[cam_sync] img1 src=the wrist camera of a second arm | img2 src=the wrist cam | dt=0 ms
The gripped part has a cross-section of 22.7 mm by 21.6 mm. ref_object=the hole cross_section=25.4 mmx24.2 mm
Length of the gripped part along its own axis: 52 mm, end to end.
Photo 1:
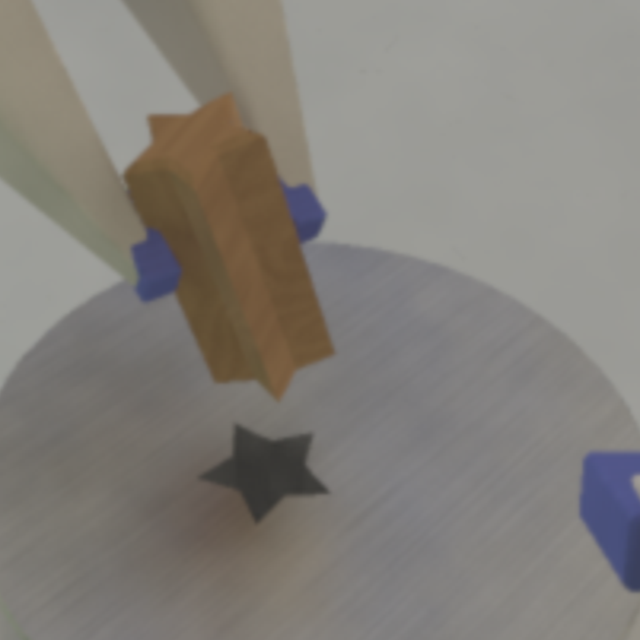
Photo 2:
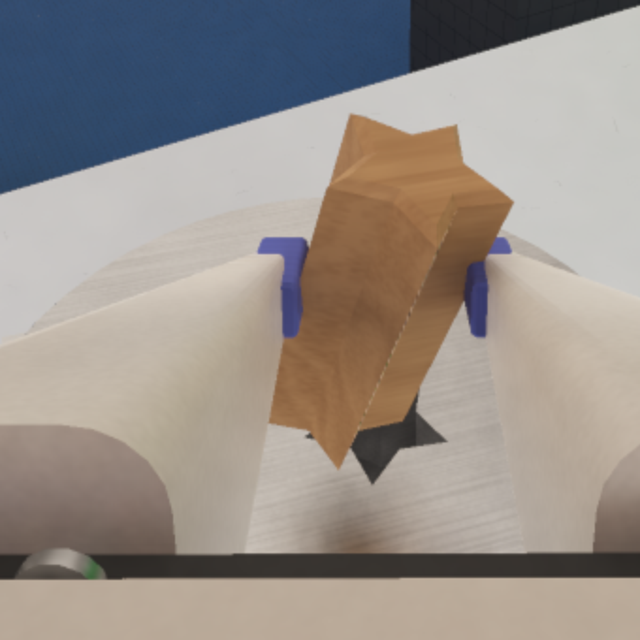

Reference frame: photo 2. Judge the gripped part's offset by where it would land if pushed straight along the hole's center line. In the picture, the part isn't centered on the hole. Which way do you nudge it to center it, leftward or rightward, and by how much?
Rightward, 7.9 mm
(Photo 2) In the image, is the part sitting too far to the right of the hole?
No
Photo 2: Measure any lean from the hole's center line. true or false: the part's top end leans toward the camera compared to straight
true
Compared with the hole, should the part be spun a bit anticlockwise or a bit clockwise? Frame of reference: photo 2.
clockwise
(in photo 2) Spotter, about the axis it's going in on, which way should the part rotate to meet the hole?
Clockwise
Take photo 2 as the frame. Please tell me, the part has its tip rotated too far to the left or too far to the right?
Too far to the left.
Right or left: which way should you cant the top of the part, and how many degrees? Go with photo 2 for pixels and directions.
Left, 15 degrees
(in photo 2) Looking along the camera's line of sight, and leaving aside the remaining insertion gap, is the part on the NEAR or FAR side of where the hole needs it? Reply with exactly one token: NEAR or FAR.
NEAR
